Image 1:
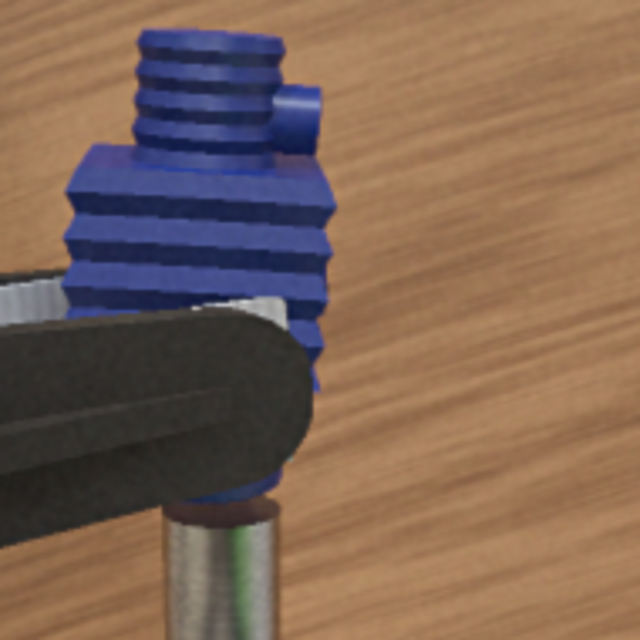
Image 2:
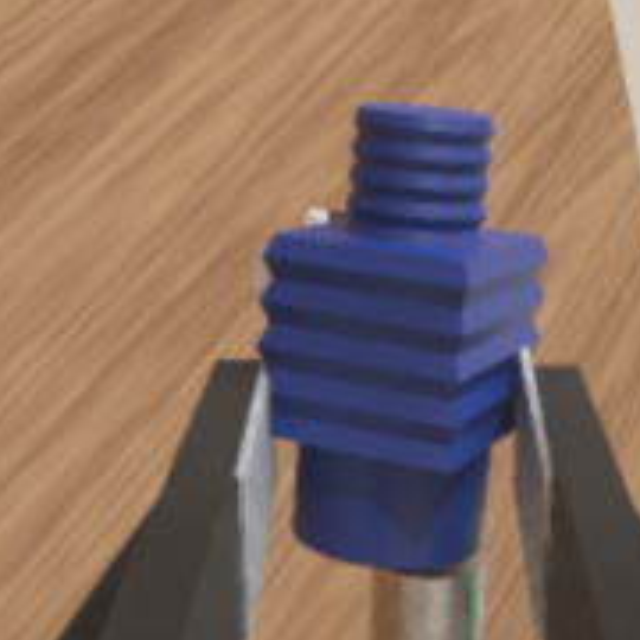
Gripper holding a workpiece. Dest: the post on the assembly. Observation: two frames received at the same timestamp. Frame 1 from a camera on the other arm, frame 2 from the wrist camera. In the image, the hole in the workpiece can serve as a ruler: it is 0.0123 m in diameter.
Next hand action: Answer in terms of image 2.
Tilt the workpiece's rear end 2° to the left and 4° toward the viewer, pivoting on its leading end. Shift the workpiece 4.6 mm to the right and 2.2 mm away from the viewer. Then slide it straight on.
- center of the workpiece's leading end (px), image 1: (183, 472)
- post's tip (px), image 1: (221, 508)
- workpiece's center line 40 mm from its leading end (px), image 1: (209, 76)
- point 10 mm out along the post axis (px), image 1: (220, 412)
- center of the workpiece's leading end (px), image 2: (386, 537)
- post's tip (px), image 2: (429, 555)
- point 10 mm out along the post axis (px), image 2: (433, 467)
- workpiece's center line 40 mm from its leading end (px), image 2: (421, 152)
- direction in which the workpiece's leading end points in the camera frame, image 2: [-0.10, 0.96, 0.26]
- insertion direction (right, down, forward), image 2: [-0.06, 0.94, 0.33]
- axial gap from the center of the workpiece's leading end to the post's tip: 2.8 mm
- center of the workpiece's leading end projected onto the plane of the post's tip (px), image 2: (385, 562)
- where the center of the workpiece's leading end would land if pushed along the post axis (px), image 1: (184, 498)
